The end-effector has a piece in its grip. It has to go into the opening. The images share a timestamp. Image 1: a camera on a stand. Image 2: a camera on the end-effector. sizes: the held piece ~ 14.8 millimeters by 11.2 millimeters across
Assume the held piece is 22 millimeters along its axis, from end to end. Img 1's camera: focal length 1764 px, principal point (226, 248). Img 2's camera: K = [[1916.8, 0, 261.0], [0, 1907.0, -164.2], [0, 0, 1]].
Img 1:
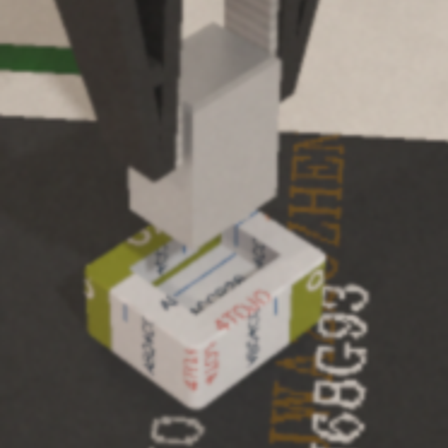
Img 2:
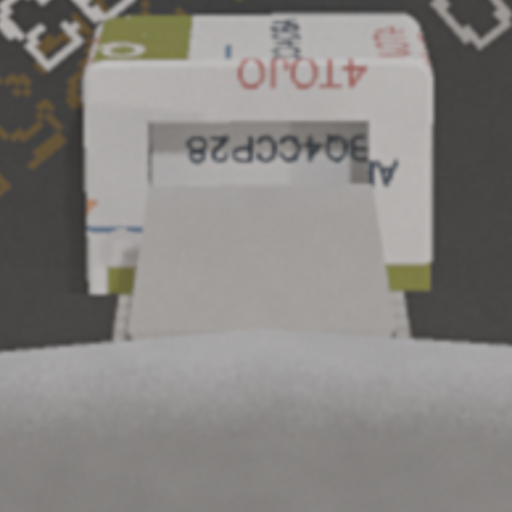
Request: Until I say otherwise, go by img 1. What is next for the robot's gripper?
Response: It's lined up and straight, so push it straight in.
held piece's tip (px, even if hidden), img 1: (203, 205)
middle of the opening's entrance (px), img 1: (205, 261)
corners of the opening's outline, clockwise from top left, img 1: (128, 268), (214, 211), (281, 255), (195, 315)
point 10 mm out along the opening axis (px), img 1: (205, 203)
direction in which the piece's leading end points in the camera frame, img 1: [-0.01, 0.74, 0.67]
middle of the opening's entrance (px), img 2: (259, 201)
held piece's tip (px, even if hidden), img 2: (261, 260)
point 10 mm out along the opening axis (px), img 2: (259, 259)
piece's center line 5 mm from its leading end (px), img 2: (261, 292)
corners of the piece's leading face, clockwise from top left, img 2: (158, 191), (362, 189), (362, 327), (161, 329)
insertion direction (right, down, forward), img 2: [0.00, -0.20, 0.98]
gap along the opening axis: 1.0 cm
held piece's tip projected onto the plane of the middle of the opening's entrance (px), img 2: (260, 204)
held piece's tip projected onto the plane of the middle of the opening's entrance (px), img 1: (203, 261)
